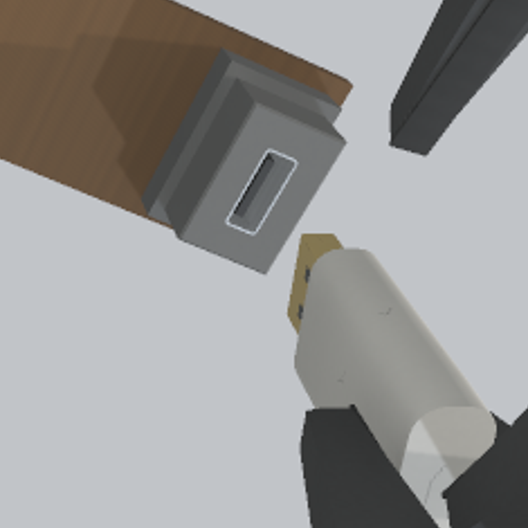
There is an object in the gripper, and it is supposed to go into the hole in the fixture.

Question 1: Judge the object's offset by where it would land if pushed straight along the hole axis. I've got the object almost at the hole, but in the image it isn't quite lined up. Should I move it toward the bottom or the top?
top
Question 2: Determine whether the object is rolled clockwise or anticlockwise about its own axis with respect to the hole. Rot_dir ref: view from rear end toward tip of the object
Anticlockwise
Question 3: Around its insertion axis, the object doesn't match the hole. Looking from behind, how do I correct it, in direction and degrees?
Clockwise by 22°
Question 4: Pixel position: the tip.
[310, 275]
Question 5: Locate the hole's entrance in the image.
[261, 192]
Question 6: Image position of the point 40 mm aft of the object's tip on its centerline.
[407, 432]
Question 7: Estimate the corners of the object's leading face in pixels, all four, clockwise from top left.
[300, 233], [335, 233], [319, 315], [286, 315]
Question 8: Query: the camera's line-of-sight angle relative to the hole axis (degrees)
25 degrees
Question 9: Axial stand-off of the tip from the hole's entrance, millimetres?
27.6 mm
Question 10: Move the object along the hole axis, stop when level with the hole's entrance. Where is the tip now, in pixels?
[262, 200]
